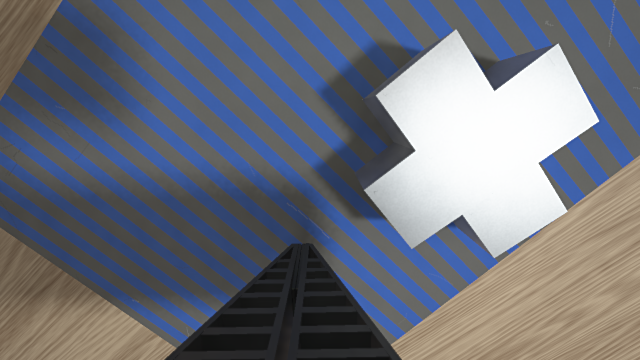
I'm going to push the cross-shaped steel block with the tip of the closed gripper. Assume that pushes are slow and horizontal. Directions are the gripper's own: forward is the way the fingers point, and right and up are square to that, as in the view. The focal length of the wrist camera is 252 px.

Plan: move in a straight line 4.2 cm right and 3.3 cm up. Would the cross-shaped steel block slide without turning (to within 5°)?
Yes.
